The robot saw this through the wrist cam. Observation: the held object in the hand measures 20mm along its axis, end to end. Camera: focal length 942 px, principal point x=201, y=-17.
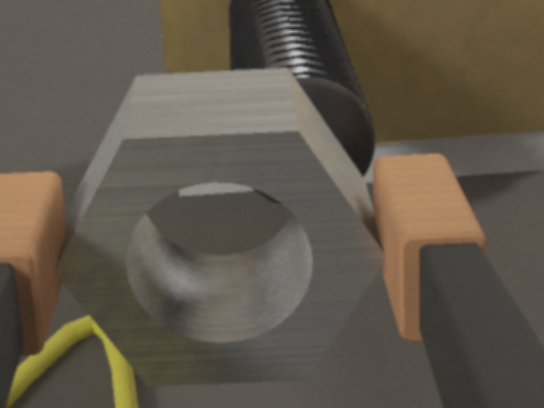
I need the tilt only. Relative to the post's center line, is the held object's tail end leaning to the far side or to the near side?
far side
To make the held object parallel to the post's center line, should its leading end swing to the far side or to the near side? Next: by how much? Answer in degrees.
2.0° to the far side
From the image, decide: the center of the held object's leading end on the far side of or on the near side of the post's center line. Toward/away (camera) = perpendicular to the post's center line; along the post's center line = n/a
far side
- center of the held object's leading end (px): x=219, y=186
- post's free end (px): x=304, y=146
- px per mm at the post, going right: 6.2
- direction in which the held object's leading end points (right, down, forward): [0.02, -0.31, 0.95]
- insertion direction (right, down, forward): [0.02, -0.28, 0.96]
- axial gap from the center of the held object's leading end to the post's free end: 9 mm
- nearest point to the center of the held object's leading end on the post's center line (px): x=309, y=173
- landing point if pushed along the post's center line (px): x=219, y=158
